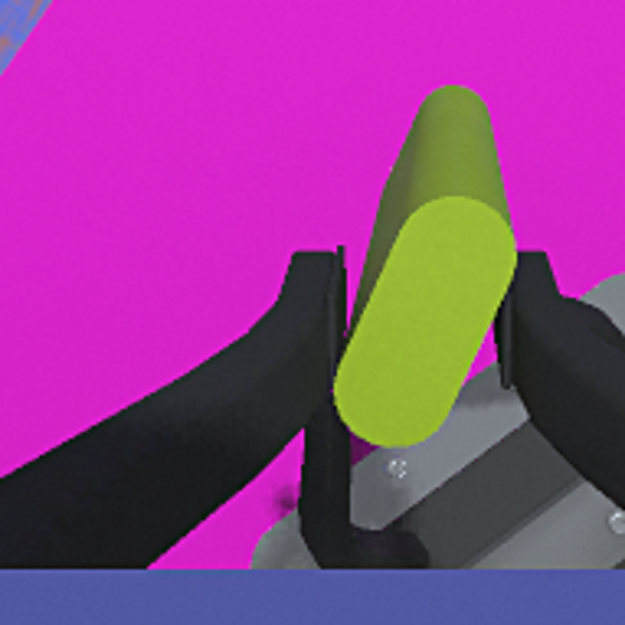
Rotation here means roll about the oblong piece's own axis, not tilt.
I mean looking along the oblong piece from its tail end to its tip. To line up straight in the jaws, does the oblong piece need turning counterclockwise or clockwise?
Counterclockwise
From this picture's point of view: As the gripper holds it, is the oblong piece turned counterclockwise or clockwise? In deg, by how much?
Clockwise, 24°
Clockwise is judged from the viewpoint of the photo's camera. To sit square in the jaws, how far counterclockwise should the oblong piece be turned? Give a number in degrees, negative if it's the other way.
24
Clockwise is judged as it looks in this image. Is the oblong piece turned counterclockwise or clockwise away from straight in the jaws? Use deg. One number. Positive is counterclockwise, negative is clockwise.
-24
